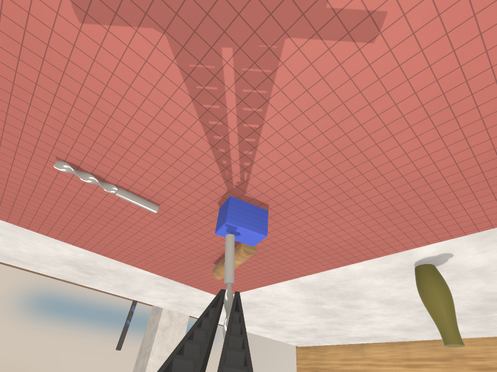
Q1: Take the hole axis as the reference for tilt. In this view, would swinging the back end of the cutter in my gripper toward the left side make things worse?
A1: No

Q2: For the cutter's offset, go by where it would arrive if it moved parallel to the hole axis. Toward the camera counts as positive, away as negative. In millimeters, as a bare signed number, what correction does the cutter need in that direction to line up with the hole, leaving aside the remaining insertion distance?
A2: -2.9

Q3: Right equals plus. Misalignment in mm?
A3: -3.9 mm

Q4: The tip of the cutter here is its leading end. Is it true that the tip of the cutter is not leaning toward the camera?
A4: No
